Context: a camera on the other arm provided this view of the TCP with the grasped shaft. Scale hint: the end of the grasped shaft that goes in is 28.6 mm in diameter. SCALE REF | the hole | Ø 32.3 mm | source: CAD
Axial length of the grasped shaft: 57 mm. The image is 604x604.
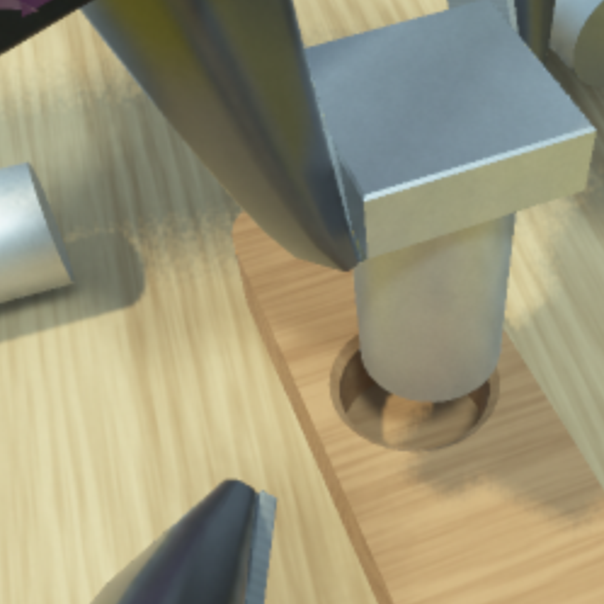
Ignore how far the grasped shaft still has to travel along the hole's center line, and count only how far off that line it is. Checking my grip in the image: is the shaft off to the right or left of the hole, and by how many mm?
Right, 3 mm
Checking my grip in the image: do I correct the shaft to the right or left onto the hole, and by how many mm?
Left, 3 mm
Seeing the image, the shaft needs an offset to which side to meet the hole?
The left
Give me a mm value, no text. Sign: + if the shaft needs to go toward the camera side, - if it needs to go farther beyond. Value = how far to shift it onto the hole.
2
